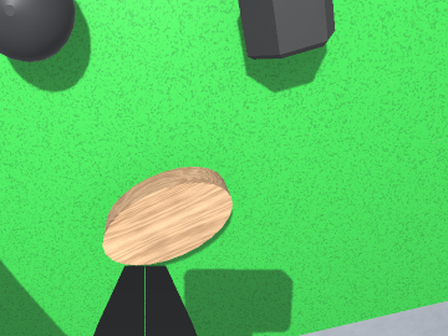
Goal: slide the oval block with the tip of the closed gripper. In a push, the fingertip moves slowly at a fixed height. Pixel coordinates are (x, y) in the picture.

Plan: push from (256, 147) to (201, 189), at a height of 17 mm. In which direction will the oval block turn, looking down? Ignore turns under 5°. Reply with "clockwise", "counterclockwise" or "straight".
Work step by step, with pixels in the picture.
In the picture, it goes mostly left.
The center of mass is at (165, 216).
The push's line passes through the center of mass.
Pushing left, through the center of mass, slides it with almost no turn.
Answer: straight
